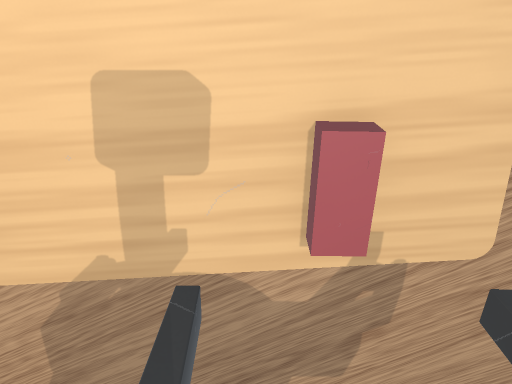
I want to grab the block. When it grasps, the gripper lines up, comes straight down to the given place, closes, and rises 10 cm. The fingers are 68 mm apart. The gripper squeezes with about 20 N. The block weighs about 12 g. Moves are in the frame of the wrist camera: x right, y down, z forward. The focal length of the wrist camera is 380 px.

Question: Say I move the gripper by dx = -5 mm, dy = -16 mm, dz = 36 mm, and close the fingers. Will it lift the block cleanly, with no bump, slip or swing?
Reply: No

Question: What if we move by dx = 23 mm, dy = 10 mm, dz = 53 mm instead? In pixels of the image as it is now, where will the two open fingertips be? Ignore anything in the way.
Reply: (281, 288) and (460, 290)

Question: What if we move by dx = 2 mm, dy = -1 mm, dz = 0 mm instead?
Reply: (210, 298) and (494, 301)

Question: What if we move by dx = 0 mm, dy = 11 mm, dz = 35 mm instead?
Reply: (216, 303) and (420, 305)
